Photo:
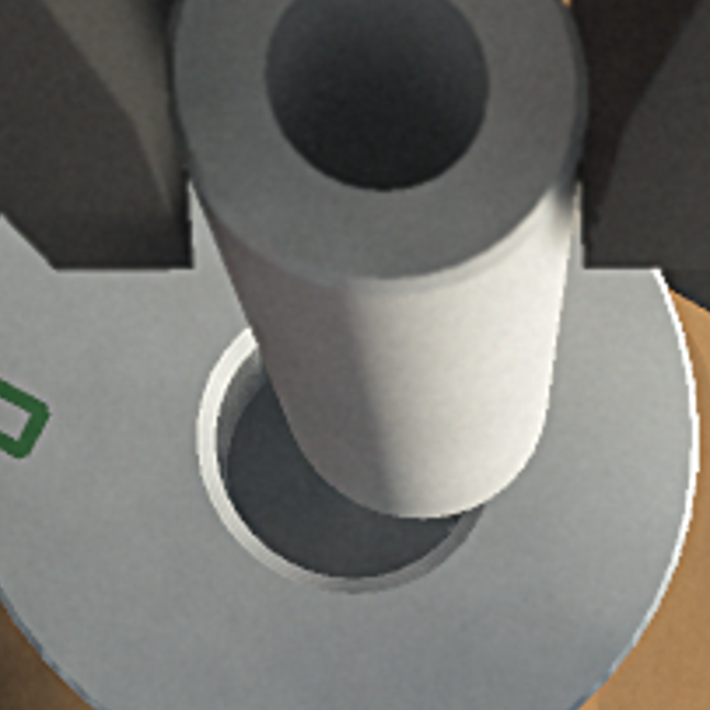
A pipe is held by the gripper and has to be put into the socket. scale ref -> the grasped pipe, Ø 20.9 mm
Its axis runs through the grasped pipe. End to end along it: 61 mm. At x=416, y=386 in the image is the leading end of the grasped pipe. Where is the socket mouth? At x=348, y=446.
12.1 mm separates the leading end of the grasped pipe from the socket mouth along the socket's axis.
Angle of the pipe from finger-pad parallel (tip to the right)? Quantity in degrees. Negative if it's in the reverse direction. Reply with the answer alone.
1
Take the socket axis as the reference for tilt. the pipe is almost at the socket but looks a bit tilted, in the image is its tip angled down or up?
its tip is angled down.
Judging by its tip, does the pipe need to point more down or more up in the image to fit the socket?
up
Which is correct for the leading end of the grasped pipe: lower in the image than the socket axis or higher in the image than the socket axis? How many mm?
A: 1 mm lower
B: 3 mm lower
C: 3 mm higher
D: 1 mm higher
C
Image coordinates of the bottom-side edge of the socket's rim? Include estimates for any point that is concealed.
x=351, y=577
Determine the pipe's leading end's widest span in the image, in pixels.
269 px
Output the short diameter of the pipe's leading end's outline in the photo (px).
257 px
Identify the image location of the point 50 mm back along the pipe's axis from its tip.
x=387, y=159
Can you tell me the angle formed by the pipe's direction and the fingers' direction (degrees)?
2 degrees
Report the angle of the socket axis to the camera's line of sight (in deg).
7 degrees
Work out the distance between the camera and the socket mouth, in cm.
17.9 cm
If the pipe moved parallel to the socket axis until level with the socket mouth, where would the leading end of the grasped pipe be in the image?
x=409, y=407
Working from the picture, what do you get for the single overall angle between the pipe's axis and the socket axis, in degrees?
7 degrees
